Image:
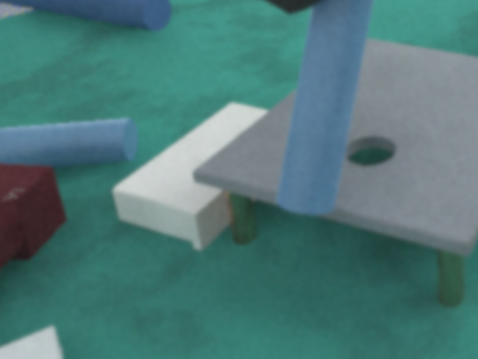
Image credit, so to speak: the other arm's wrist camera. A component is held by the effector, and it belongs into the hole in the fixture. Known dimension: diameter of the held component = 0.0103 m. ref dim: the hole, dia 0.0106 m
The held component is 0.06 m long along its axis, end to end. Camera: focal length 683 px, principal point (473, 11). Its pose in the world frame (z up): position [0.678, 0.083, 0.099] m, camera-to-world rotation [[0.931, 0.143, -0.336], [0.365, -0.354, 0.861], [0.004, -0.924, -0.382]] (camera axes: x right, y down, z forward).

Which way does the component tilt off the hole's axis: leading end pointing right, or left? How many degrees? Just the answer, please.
left, 15°
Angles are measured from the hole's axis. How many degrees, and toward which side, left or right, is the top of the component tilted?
15 degrees, right
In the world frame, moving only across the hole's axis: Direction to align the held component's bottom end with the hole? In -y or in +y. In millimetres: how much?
+y, 21.2 mm
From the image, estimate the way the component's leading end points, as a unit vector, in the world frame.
[-0.06, -0.37, -0.93]
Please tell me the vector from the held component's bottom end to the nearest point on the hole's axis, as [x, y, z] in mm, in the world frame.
[0.9, 21.2, 0.0]
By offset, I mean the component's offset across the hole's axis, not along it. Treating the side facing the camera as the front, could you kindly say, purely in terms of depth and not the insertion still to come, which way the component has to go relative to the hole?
Toward the back
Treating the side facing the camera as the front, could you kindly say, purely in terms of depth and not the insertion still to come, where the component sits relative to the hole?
In front of it
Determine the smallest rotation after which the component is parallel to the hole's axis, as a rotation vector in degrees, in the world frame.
[22, -3, 0]
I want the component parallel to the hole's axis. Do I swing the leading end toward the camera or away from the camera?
away
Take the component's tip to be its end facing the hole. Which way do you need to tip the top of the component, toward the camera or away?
toward
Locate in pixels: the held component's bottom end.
(305, 203)
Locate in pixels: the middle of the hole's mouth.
(370, 150)
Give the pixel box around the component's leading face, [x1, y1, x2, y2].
[276, 192, 334, 214]
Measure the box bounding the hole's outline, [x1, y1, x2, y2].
[344, 136, 396, 165]
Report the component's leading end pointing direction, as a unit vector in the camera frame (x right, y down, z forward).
[-0.19, 0.98, 0.05]
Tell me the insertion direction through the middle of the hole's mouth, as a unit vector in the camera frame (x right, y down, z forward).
[0.00, 0.92, 0.38]
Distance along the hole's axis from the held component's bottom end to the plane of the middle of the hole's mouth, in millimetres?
2.1 mm
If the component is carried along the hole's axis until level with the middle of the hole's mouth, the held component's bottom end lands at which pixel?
(306, 212)
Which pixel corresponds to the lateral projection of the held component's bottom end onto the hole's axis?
(369, 141)
